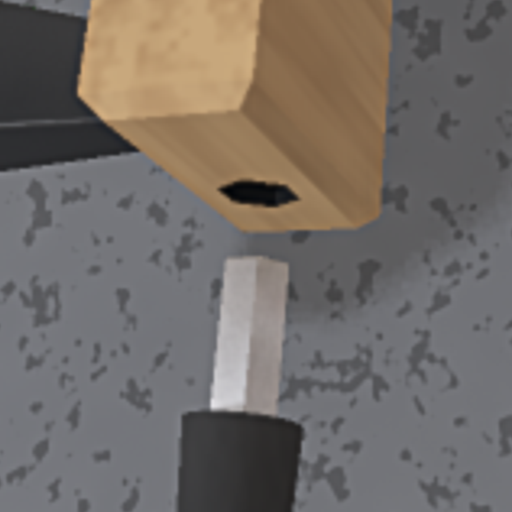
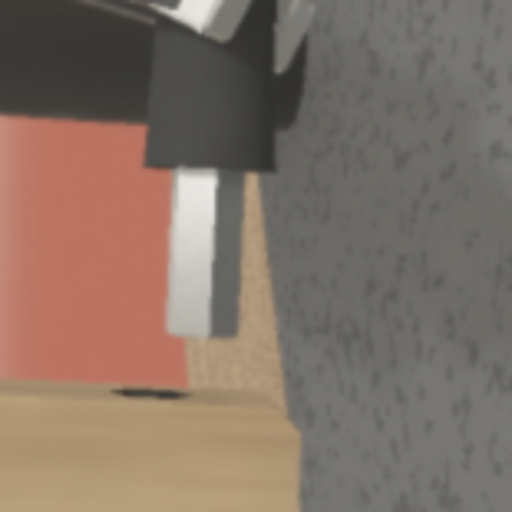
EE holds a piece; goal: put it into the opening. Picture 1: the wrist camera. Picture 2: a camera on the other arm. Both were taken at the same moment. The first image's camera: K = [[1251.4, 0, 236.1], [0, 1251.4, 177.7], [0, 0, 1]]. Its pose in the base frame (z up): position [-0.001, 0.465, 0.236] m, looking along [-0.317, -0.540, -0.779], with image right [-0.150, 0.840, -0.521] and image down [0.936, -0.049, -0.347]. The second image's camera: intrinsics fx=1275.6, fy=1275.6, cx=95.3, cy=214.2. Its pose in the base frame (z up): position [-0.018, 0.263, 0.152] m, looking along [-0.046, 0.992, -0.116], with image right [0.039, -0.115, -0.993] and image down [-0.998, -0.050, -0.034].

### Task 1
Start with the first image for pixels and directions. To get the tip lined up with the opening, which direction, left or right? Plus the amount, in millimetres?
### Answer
0.6 mm left
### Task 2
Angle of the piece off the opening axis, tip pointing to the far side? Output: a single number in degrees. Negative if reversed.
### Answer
0.0
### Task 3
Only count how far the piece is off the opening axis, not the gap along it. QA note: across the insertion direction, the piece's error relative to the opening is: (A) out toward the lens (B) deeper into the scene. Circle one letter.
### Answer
B
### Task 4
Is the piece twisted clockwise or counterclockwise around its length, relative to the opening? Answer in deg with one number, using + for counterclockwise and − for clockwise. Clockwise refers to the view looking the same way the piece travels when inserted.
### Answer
-23.0
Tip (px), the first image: (257, 265)
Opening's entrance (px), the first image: (258, 193)
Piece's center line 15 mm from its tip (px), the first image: (244, 401)
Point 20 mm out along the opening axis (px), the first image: (241, 378)
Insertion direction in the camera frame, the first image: [0.10, -0.94, 0.34]
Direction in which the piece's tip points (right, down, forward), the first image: [0.10, -0.94, 0.34]
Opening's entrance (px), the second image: (150, 393)
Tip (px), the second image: (201, 335)
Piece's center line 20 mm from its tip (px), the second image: (210, 142)
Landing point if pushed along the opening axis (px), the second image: (199, 397)
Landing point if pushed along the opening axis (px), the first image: (262, 209)
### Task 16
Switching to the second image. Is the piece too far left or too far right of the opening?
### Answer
right
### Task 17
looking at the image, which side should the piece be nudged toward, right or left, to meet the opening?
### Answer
left
